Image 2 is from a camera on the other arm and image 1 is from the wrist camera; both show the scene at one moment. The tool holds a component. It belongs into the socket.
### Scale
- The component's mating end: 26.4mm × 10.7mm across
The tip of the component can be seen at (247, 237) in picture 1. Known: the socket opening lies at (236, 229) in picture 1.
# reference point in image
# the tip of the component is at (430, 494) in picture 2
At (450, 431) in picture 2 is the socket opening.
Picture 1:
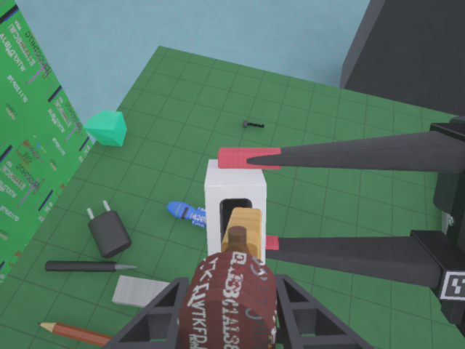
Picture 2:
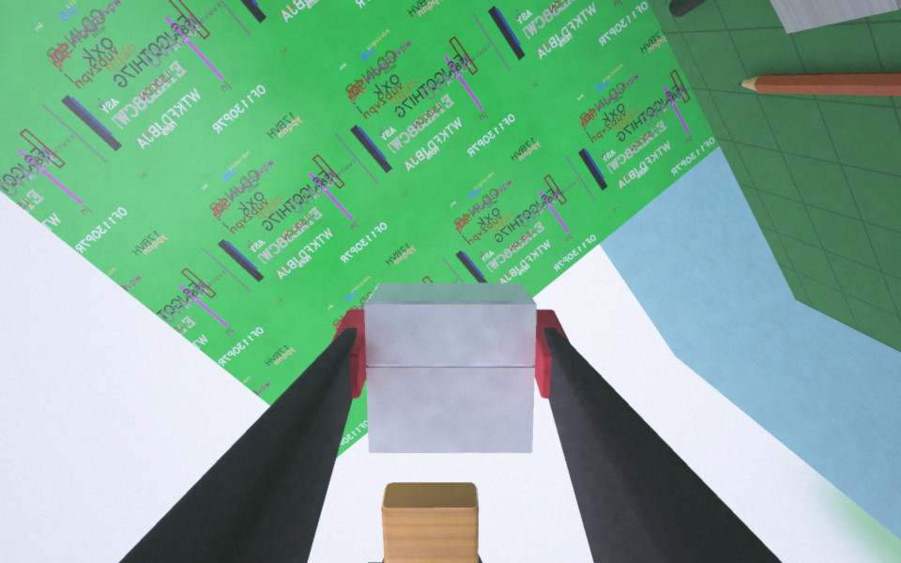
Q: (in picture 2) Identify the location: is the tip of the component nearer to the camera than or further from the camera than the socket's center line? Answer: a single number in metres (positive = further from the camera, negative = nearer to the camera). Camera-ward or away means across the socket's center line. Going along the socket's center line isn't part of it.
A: -0.004
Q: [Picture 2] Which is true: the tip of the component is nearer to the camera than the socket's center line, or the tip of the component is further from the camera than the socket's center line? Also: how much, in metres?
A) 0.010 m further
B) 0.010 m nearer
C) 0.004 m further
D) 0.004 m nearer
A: D
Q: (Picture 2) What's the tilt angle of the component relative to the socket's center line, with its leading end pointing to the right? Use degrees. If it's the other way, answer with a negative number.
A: -0.6
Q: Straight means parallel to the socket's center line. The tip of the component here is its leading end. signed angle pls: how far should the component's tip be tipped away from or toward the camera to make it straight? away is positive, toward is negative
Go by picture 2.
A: +9.7°
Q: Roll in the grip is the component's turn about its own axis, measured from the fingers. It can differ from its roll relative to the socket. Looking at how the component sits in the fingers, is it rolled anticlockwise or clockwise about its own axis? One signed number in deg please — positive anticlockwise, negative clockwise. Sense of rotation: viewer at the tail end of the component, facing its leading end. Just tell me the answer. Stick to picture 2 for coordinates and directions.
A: 0.0
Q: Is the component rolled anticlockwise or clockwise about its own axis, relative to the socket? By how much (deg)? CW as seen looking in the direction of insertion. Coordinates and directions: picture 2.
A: 0.0°
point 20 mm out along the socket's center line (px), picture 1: (238, 255)
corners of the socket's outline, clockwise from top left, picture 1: (221, 200), (249, 199), (250, 256), (223, 257)
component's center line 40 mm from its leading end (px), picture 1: (232, 317)
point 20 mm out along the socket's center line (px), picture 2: (450, 497)
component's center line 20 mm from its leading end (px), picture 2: (431, 551)
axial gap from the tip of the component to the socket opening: 0.017 m
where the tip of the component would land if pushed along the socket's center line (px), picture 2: (429, 437)
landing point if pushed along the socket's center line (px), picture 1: (245, 217)
